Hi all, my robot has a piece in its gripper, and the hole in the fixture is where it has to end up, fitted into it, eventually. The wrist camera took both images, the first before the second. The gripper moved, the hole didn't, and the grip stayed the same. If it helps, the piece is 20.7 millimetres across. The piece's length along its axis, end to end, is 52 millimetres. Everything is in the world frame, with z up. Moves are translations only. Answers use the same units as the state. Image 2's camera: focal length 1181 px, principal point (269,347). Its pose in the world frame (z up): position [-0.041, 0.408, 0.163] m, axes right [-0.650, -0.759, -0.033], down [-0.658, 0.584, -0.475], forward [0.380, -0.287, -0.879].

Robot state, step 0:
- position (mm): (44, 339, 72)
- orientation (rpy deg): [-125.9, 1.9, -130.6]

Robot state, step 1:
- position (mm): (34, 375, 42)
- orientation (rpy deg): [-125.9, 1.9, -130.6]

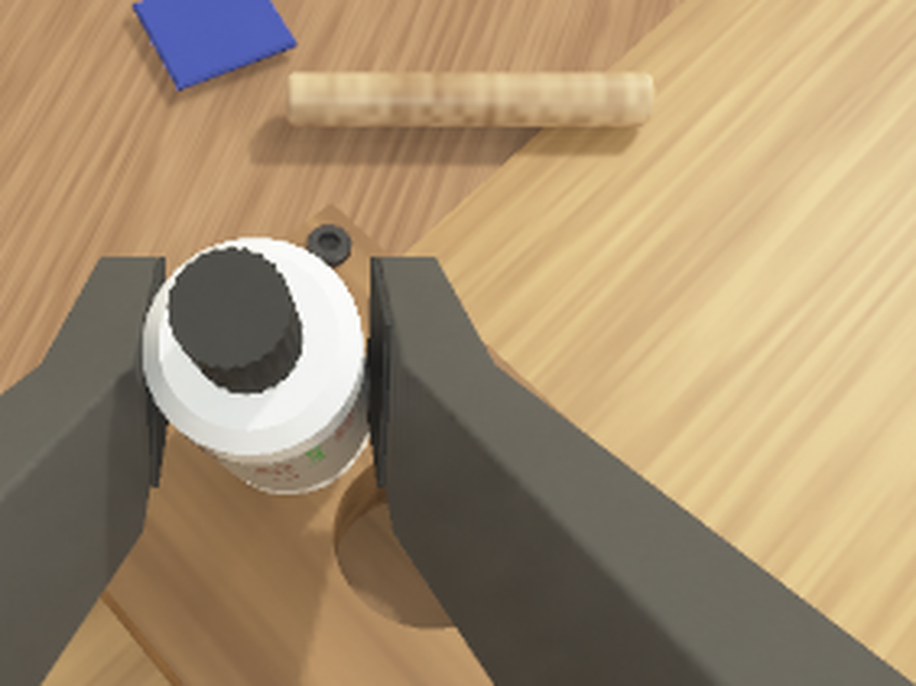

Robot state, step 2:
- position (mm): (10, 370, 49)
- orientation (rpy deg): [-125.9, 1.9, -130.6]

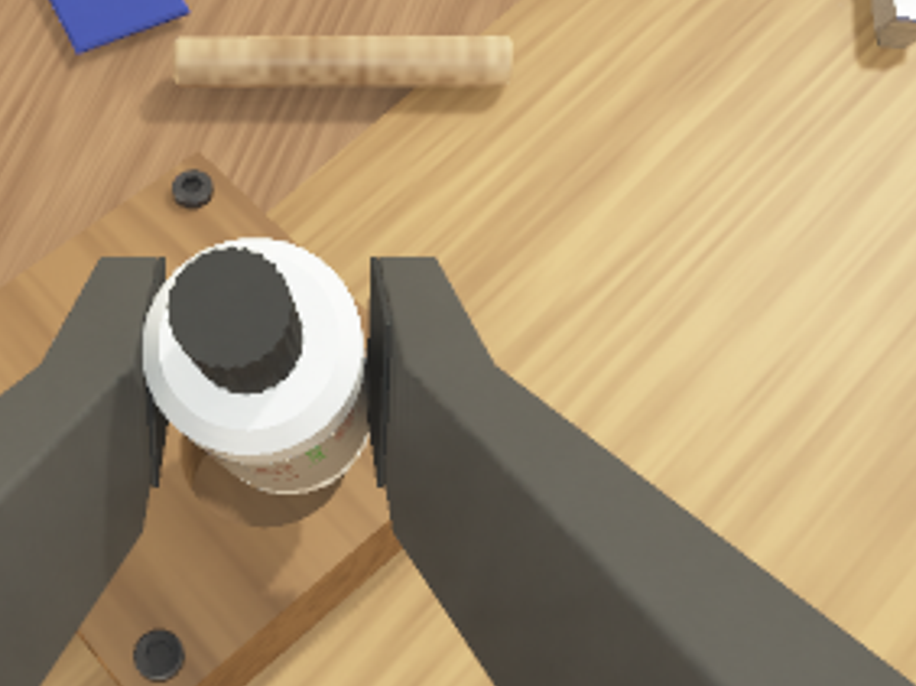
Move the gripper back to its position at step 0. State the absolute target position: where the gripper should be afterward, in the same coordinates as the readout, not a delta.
(44, 339, 72)

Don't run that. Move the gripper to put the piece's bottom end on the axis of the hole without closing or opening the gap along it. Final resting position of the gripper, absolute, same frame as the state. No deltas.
(12, 373, 49)

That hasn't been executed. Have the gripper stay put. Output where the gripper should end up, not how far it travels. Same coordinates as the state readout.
(10, 370, 49)
